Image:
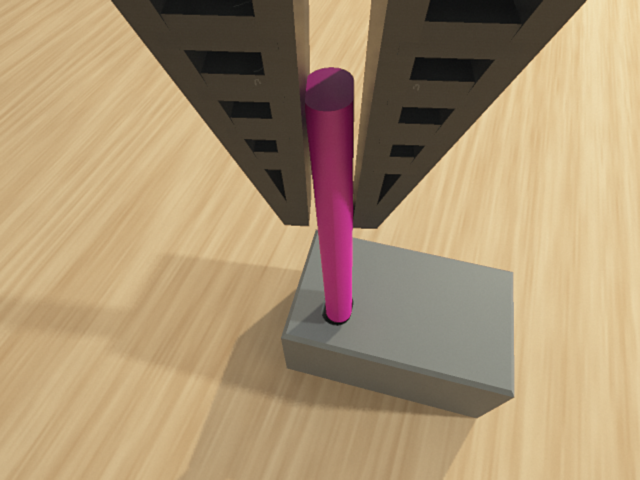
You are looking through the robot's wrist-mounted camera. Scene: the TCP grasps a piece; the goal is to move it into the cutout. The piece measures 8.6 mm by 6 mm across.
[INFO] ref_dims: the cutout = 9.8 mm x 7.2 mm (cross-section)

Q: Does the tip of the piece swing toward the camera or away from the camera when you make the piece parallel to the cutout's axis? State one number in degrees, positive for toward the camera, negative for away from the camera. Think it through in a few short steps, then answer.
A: If it were straight, the piece would be seen about 25° from end-on
It's seen about 25° from end-on
Its tail end leans 25 - 25 = 0°
So: 0

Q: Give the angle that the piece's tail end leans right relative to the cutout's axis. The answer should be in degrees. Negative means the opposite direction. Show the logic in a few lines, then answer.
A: Tip at (339, 305)
50 mm back along its center line: (331, 148)
If it were straight, that would be at (357, 152)
The difference has a component of 25.9 px left
At about 7.26 px/mm, that's 25.9 / 7.26 = 3.6 mm
Its tail end leans asin(3.6 / 50) = 4° that way, so its tip points right
So: -4

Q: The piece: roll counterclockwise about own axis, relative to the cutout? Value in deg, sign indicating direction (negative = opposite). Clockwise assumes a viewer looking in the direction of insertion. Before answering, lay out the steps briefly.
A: Across its tip, its midline runs from (326, 304) to (351, 305)
Matched to the cutout, that would run from (326, 302) to (351, 307)
So it's rolled about 12° counterclockwise
So: 12

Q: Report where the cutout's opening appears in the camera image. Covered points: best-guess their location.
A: (337, 306)

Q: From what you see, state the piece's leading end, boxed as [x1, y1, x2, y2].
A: [326, 289, 351, 321]

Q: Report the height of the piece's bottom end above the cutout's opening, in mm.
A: 2.1

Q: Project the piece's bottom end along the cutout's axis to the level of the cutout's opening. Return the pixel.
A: (338, 308)
